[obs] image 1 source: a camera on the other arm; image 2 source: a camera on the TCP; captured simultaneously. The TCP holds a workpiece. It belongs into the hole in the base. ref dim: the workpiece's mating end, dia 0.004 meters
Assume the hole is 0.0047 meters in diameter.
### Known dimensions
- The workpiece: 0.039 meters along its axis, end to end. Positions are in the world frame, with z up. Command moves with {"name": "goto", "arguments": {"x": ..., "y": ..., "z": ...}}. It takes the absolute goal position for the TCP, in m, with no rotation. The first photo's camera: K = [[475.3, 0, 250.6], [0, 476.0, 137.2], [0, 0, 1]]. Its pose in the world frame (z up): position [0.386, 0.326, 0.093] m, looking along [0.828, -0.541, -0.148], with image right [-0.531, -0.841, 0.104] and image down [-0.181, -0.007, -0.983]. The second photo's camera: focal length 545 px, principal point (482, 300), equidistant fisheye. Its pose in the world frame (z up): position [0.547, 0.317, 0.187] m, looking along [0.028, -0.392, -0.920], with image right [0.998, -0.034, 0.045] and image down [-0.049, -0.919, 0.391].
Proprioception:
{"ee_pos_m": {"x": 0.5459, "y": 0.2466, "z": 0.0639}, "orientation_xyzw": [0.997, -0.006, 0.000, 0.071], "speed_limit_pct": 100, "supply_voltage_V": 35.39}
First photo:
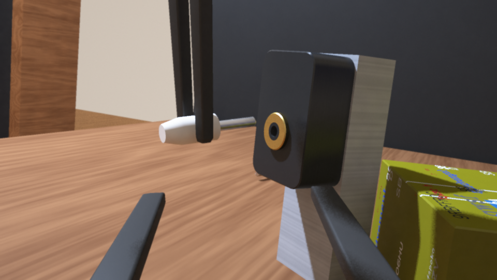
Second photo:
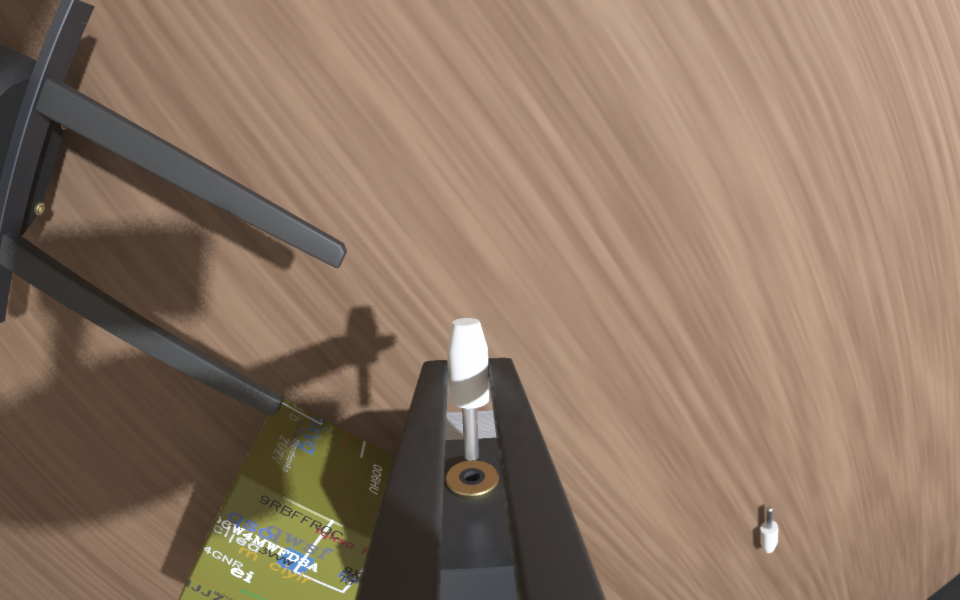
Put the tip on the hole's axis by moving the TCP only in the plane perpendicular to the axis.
{"name": "goto", "arguments": {"x": 0.5456, "y": 0.2466, "z": 0.0601}}

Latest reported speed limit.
100%

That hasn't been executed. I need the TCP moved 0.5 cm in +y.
{"name": "goto", "arguments": {"x": 0.5459, "y": 0.2516, "z": 0.0639}}
